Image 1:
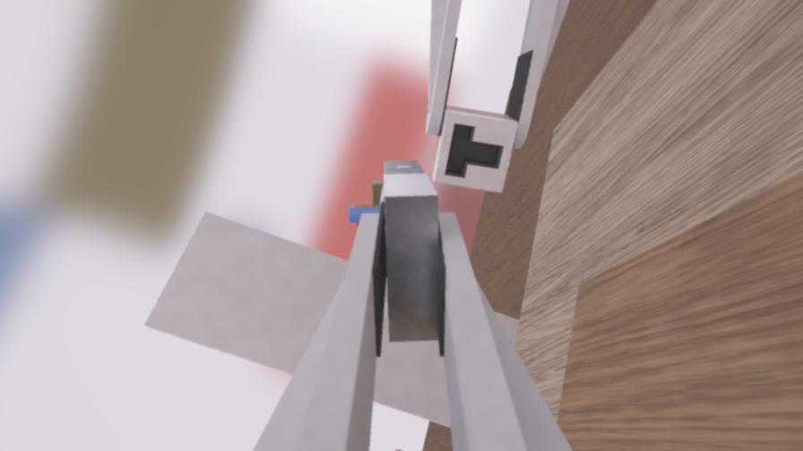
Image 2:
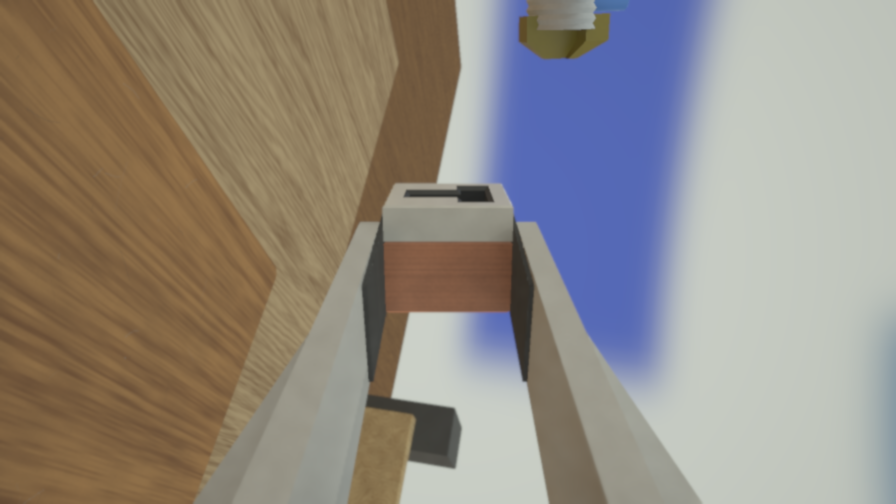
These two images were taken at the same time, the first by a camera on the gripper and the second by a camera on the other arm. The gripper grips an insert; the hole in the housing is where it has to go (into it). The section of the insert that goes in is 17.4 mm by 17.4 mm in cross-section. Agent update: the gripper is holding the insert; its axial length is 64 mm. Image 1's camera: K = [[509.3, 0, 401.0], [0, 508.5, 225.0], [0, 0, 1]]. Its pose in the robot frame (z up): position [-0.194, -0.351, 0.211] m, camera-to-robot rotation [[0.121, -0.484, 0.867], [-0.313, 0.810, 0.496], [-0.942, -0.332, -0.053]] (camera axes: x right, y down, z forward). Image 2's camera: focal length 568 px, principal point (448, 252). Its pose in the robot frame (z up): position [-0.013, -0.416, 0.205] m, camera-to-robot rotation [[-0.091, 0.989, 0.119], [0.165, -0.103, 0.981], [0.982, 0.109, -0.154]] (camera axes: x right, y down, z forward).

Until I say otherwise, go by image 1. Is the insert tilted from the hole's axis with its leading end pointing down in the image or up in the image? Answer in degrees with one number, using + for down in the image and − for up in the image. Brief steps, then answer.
Leading end at (400, 204)
50 mm back along its center line: (408, 251)
If it were straight, that would be at (398, 268)
The difference has a component of 16.4 px up in the image
At about 3.89 px/mm, that's 16.4 / 3.89 = 4.2 mm
Its back end leans asin(4.2 / 50) = 5° that way, so its leading end points down in the image
Answer: +5
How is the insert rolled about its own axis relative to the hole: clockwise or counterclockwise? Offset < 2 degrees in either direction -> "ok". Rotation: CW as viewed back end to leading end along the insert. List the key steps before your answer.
Across its leading end, its midline runs from (389, 204) to (410, 203)
Matched to the hole, that would run from (389, 202) to (410, 205)
So it's rolled about 10° counterclockwise
Answer: Counterclockwise
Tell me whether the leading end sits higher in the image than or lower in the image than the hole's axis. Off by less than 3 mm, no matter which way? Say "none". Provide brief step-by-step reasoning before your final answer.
Leading end at (400, 204), hole at (475, 153)
Gap along the axis ≈ 29.8 mm
Pushed straight in, it lands at (400, 180)
Its miss has a component of 27.0 px down in the image
Scale that way ≈ 2.57 px/mm
Offset = 27.0 / 2.57 = 10.5 mm
Answer: Lower
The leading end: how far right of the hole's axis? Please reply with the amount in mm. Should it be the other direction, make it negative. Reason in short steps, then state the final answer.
Leading end at (400, 204), hole at (475, 153)
Gap along the axis ≈ 29.8 mm
Pushed straight in, it lands at (400, 180)
Its miss has a component of 74.1 px left
Scale that way ≈ 2.63 px/mm
Offset = 74.1 / 2.63 = 28.2 mm
Answer: -28.2
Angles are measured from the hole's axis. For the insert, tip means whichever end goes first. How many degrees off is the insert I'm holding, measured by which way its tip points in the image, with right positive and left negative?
-3°
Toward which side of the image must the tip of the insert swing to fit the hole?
Right
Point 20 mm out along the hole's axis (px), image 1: (483, 166)
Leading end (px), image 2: (557, 58)
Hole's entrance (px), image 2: (447, 193)
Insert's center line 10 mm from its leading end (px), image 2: (559, 13)
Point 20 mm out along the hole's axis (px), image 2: (447, 103)
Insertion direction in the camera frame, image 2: [0.00, 0.96, 0.29]
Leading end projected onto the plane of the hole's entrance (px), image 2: (550, 182)
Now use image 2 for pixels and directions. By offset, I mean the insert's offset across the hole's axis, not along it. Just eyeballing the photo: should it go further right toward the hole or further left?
It should go further left.
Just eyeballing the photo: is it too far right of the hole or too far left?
It's too far right.
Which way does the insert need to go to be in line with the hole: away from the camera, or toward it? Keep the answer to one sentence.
It needs to go toward the camera.
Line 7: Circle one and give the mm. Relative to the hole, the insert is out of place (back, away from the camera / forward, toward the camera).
Back, away from the camera, 17.2 mm
